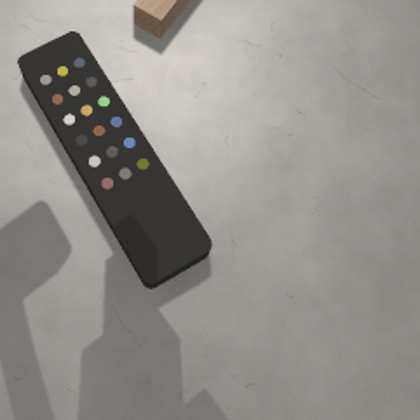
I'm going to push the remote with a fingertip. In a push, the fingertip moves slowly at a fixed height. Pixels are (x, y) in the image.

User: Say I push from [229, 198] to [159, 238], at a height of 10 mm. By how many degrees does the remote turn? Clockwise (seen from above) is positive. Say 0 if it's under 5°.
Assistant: 18
